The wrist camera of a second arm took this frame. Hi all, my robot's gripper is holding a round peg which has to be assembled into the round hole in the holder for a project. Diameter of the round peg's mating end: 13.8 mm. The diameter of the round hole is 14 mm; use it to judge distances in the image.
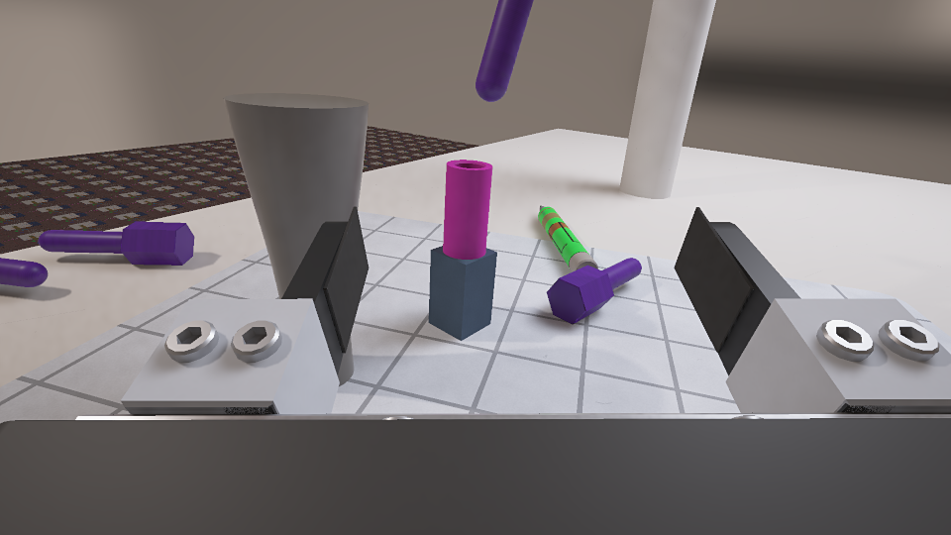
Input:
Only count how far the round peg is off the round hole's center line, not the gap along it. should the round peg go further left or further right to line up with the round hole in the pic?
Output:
further left
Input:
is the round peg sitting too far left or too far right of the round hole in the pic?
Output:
too far right
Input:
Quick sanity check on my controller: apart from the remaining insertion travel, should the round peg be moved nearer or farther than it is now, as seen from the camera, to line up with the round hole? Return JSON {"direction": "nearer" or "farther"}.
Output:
{"direction": "farther"}
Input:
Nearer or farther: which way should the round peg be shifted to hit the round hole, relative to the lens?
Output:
Farther
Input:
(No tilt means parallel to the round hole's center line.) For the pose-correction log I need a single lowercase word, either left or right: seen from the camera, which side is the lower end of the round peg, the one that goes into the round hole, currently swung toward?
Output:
left
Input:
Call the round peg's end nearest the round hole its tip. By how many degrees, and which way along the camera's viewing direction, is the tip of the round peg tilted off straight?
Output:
11.1° toward the camera
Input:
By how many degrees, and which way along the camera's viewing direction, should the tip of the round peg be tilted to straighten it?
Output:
11.1° away from the camera
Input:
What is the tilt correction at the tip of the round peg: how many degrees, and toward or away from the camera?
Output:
11.1° away from the camera
